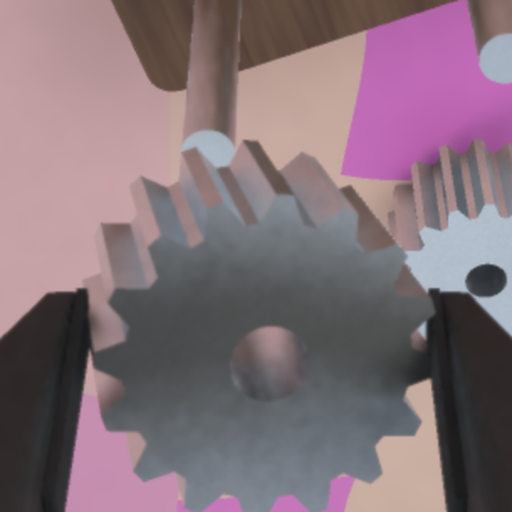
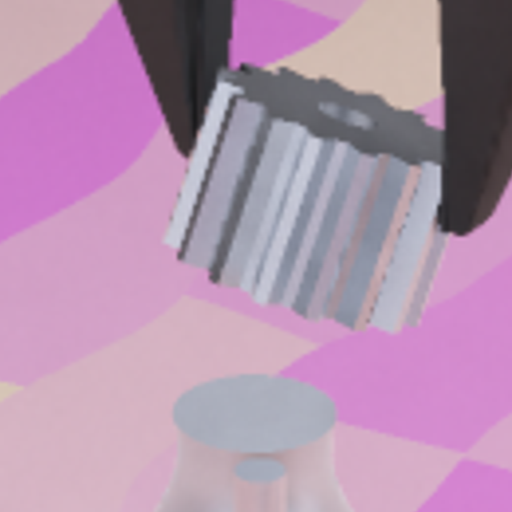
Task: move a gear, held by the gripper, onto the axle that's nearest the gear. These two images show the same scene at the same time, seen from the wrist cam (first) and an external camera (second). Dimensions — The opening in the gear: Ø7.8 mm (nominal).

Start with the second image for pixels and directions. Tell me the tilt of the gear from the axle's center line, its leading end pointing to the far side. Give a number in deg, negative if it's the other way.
-11

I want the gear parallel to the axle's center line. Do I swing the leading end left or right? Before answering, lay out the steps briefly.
Leading end at (292, 276)
20 mm back along its center line: (342, 131)
If it were straight, that would be at (294, 133)
The difference has a component of 48.4 px right
At about 8.0 px/mm, that's 48.4 / 8.0 = 6.0 mm
Its back end leans asin(6.0 / 20) = 17° that way, so its leading end points left
Final answer: right

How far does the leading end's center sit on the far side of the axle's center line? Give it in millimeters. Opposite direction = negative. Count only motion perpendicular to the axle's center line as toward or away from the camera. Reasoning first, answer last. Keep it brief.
The second image: leading end at (292, 276), axle at (260, 470)
The first image: leading end at (237, 291), axle at (208, 153)
Let g be the gap along the axis, d the offset away from the second image's camera, and s the offset to the right in the second image
s ≈ 3.8 mm
In the second image it looks 24.6 mm out along the axis: 0.87 g + 0.49 d = 24.6
In the first image it looks 15.0 mm out along the axis: 0.53 g - 0.68 d - 0.5 s = 15.0
Solving: g = 29.4 mm, d = -2.0 mm
Final answer: -2.0
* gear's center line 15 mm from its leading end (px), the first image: (258, 338)
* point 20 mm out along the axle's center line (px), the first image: (202, 246)
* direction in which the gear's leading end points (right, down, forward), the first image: [-0.16, -0.31, 0.94]
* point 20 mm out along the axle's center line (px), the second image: (261, 334)
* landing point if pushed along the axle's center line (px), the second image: (289, 478)
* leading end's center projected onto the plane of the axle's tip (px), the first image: (242, 150)

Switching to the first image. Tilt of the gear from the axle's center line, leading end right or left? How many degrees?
8° left

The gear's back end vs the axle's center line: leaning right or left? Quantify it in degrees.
8° right
